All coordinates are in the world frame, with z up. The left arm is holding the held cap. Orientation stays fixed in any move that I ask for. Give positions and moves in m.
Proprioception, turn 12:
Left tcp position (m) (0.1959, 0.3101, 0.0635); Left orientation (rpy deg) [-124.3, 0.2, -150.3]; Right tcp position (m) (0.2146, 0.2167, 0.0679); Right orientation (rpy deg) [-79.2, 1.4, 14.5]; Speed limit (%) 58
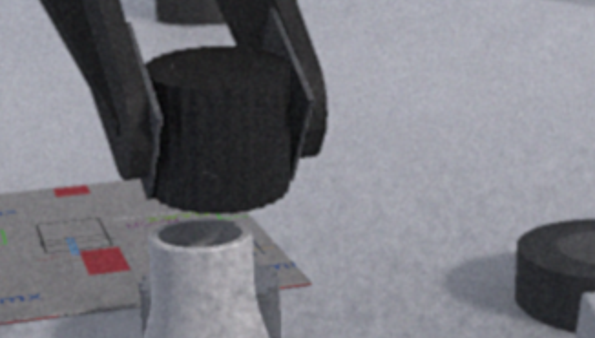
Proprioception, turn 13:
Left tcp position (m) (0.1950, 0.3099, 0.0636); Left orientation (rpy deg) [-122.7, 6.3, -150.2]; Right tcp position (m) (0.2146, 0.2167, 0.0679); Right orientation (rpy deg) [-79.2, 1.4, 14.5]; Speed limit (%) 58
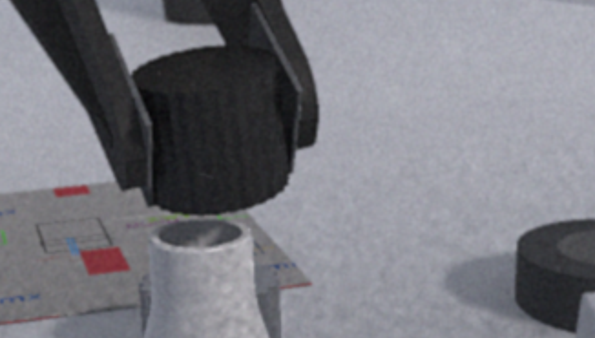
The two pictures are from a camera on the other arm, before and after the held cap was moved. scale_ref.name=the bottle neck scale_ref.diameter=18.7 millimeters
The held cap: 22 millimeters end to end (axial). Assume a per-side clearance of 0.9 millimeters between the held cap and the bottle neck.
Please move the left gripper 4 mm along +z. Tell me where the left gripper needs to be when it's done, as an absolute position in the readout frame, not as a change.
(0.1950, 0.3099, 0.0676)
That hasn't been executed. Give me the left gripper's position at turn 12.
(0.1959, 0.3101, 0.0635)
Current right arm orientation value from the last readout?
[-79.2, 1.4, 14.5]
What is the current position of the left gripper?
(0.1950, 0.3099, 0.0636)
